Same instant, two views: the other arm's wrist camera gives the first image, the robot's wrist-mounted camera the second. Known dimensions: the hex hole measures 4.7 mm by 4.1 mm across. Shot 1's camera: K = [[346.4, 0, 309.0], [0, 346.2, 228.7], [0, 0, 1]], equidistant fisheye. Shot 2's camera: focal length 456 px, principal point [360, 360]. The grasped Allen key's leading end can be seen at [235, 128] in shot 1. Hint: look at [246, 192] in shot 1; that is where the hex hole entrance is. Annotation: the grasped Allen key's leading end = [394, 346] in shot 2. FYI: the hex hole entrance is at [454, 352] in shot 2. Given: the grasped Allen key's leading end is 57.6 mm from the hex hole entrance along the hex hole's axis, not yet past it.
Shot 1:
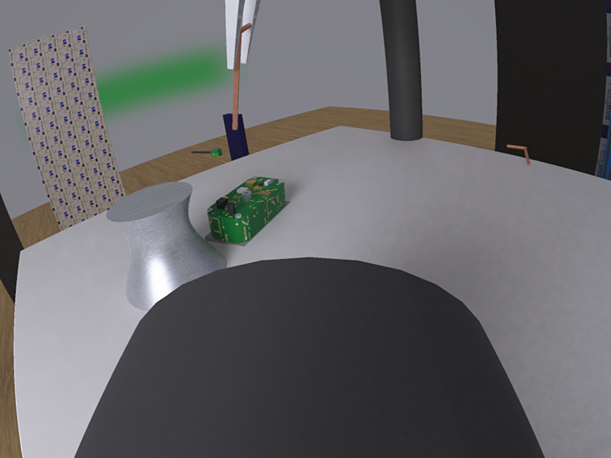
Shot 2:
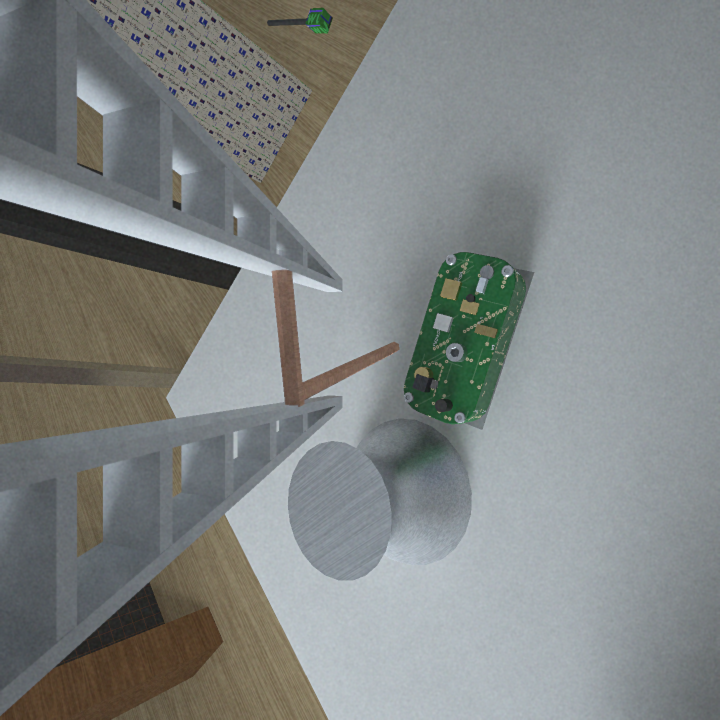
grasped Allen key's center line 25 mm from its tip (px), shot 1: [235, 100]
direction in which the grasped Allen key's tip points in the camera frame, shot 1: [-0.13, 0.71, 0.70]
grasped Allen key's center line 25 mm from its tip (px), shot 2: [373, 357]
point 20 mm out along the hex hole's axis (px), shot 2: [439, 349]
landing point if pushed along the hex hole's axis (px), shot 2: [448, 356]
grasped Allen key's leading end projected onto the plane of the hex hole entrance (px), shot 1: [242, 193]
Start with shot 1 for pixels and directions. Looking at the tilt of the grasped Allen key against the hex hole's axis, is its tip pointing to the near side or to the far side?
far side
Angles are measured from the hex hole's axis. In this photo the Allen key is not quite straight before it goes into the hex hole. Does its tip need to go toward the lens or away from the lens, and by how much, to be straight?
Toward the lens, 15°
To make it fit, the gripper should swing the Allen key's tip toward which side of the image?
Right
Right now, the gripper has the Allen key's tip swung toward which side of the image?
Left
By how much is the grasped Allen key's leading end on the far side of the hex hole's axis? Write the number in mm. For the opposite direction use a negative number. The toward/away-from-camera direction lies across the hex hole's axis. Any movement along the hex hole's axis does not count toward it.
-0.8
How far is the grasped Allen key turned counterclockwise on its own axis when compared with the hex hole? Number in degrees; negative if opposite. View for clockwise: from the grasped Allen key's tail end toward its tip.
18
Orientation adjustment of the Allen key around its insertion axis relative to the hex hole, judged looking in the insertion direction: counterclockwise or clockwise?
clockwise
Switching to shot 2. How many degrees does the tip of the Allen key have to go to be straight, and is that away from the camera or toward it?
13°, toward the camera
